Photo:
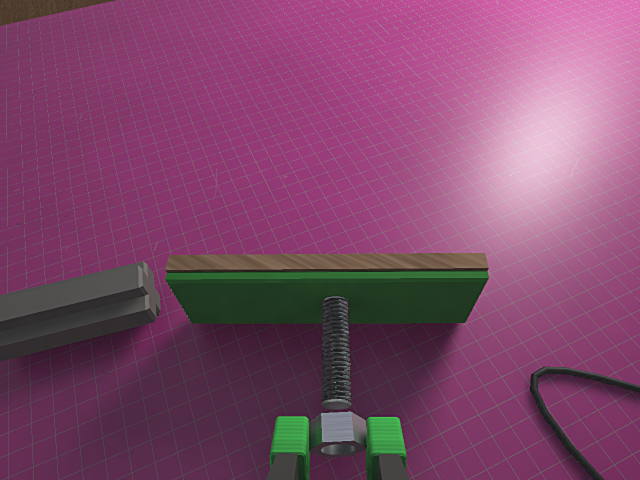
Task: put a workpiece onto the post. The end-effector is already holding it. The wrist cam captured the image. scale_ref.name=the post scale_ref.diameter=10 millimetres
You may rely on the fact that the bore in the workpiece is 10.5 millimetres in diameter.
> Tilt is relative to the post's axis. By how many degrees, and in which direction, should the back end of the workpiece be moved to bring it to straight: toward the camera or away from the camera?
5°, away from the camera

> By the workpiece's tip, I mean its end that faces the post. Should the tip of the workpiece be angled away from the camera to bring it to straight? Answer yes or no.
no

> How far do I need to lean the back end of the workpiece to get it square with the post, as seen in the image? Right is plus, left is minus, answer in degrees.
-3°

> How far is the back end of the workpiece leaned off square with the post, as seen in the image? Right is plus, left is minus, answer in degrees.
3°

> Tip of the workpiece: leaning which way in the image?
Left

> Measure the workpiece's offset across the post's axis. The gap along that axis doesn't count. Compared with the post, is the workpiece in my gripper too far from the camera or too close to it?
It's too far from the camera.

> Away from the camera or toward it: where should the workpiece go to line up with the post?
Toward it
